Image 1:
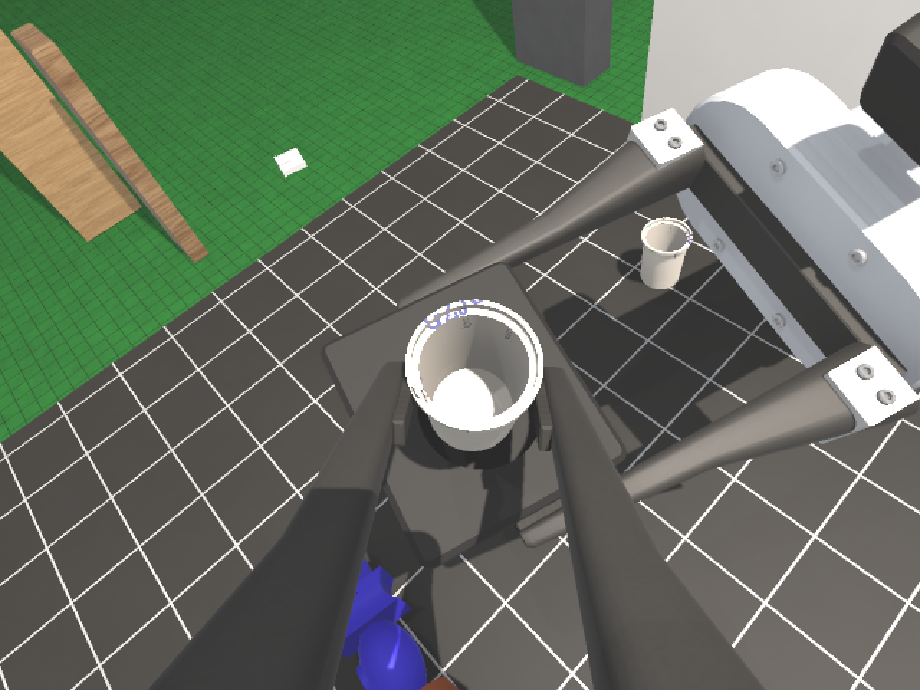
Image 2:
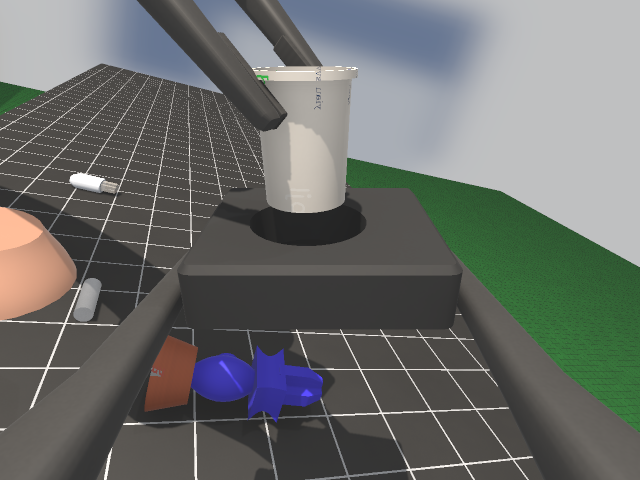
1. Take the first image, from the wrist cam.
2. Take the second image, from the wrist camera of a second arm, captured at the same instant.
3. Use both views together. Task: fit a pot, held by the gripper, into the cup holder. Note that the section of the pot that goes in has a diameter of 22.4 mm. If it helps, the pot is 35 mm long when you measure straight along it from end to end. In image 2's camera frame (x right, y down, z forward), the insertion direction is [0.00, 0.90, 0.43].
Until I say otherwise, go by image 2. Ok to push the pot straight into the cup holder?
Yes. It's lined up and straight, so slide it straight in.
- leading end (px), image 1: (472, 407)
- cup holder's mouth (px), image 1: (480, 405)
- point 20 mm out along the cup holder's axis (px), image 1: (482, 383)
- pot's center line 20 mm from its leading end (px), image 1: (473, 384)
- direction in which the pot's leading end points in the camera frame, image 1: [0.01, 0.36, 0.93]
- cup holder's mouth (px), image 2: (308, 220)
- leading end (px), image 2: (305, 198)
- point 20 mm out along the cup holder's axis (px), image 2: (307, 151)
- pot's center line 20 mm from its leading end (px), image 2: (304, 127)
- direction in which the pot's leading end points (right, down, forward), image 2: [0.00, 0.90, 0.43]
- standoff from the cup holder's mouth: 5.6 mm
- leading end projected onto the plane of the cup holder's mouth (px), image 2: (306, 216)
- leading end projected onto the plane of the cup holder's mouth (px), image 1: (472, 413)
